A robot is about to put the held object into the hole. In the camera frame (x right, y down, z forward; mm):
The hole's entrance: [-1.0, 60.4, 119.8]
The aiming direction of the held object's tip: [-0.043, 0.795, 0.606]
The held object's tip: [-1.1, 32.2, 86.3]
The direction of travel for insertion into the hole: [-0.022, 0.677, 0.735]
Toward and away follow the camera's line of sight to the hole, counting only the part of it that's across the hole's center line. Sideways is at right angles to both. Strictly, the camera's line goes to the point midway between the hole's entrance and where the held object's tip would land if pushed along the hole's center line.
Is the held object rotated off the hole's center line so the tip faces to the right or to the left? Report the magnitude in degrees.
Left, 1 degree
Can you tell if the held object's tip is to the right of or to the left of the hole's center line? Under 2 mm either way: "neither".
neither
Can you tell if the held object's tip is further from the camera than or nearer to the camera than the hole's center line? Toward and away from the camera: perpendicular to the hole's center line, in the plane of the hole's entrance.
Nearer
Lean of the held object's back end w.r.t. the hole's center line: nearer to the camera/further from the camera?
Further
